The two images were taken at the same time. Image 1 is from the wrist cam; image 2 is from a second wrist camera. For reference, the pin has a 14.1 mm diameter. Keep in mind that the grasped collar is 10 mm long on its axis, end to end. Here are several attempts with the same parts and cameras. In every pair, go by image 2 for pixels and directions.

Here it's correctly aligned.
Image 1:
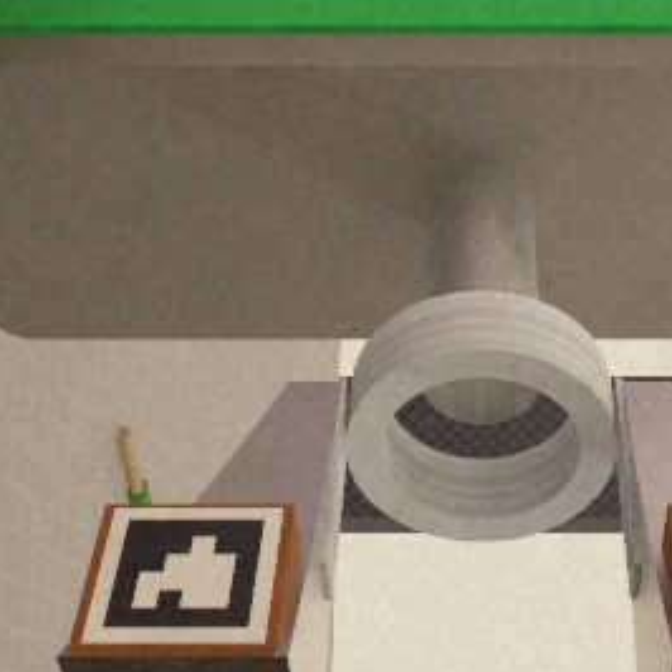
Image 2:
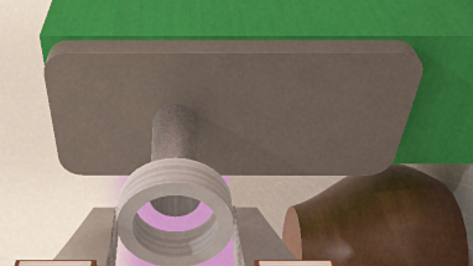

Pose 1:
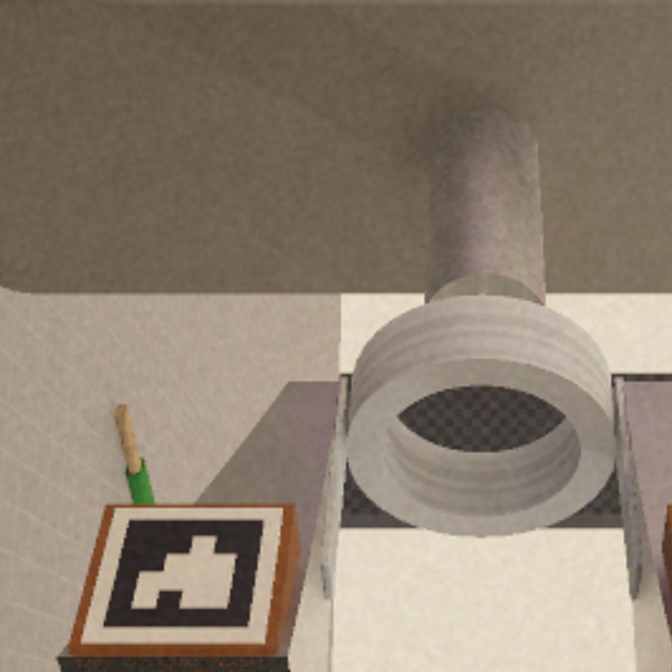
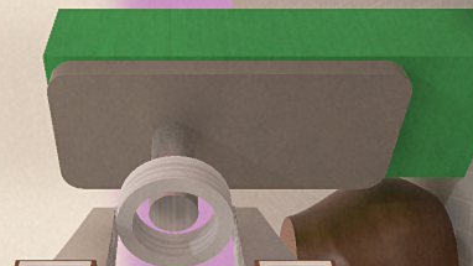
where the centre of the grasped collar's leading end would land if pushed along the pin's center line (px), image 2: [175, 194]
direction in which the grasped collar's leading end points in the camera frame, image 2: [0.00, -0.65, 0.76]

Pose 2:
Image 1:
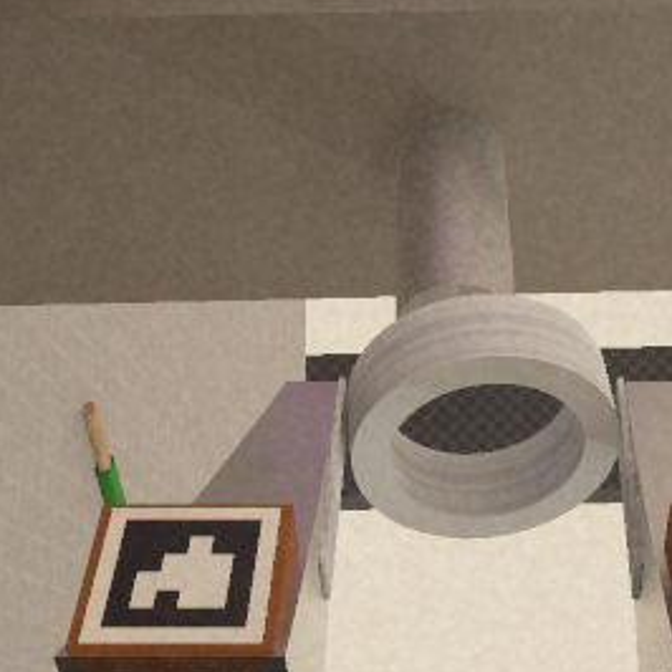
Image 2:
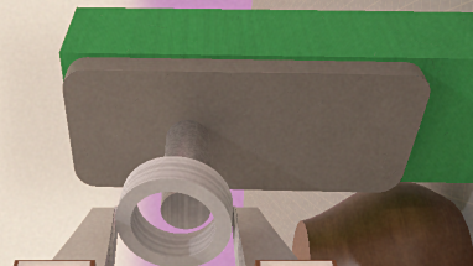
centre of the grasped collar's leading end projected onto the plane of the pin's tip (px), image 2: [177, 194]
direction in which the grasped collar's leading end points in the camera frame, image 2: [0.11, -0.66, 0.74]

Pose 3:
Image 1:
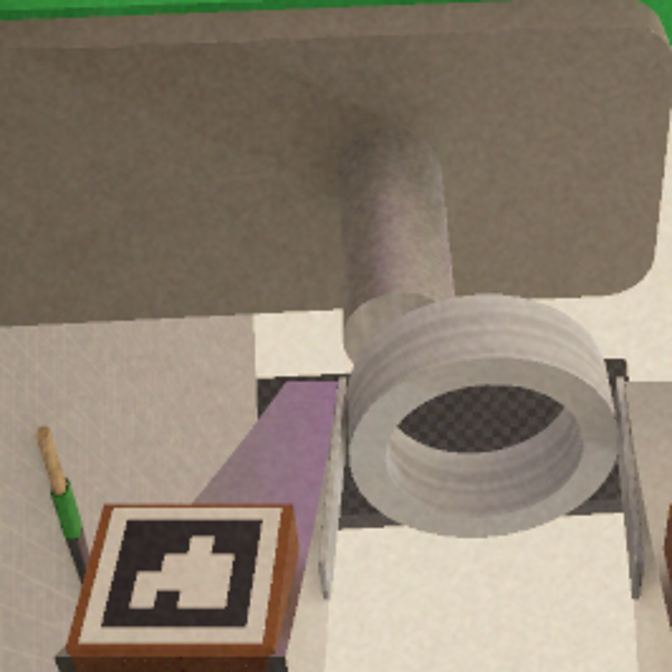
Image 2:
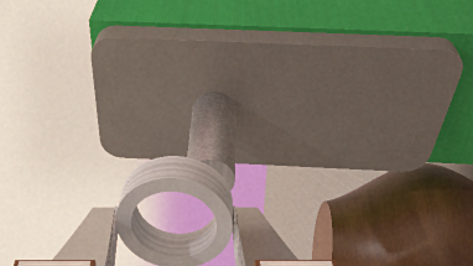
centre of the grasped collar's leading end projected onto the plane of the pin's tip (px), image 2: [179, 178]
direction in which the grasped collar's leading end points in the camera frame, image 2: [0.09, -0.65, 0.75]

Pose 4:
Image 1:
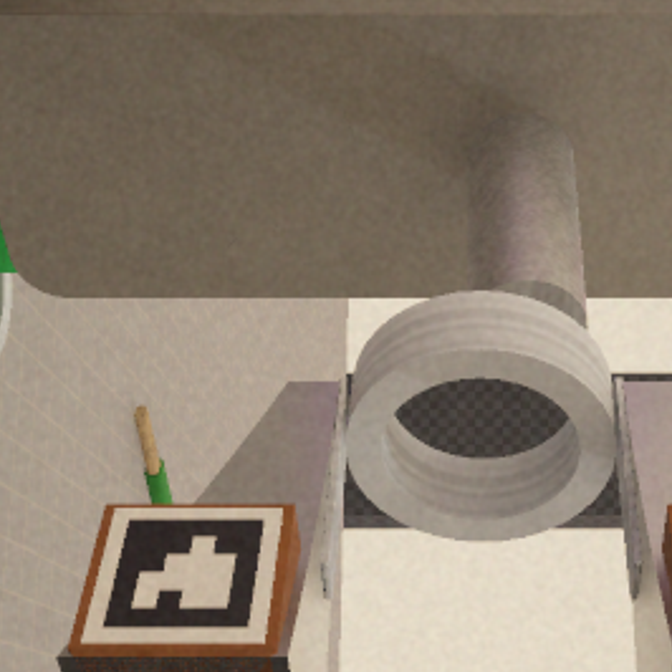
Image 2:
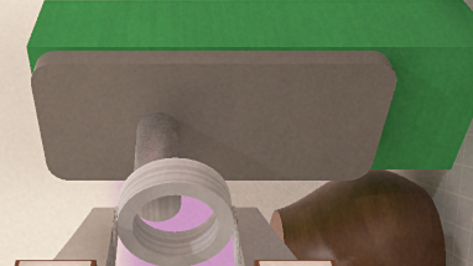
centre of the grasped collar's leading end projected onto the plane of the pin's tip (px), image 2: [174, 189]
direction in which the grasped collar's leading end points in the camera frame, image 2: [-0.01, -0.70, 0.71]
